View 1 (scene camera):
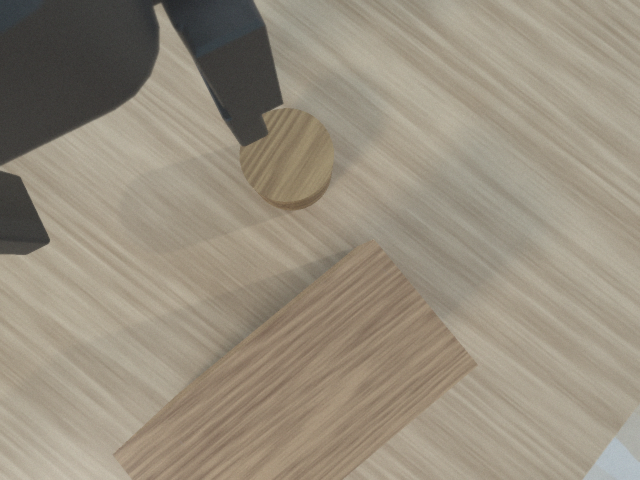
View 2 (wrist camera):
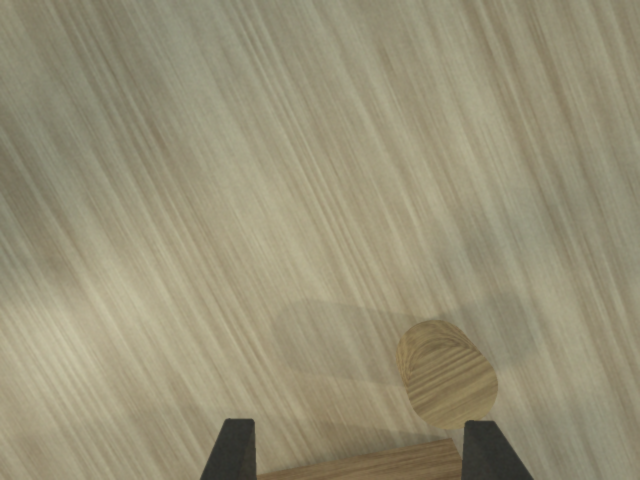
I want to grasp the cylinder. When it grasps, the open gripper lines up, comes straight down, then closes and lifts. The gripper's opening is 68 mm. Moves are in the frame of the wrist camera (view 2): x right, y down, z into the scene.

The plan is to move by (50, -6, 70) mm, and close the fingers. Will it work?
Yes.

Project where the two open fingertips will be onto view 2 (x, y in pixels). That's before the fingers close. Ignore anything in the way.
(376, 365) and (511, 366)

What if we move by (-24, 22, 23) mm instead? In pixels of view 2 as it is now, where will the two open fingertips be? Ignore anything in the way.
(205, 477) and (379, 479)

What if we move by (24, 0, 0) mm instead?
(327, 451) and (534, 453)

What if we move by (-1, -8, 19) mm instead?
(262, 405) and (442, 406)

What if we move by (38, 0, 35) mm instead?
(358, 406) and (521, 407)

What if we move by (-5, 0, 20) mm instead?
(251, 424) and (430, 425)

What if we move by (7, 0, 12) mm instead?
(281, 434) and (470, 435)
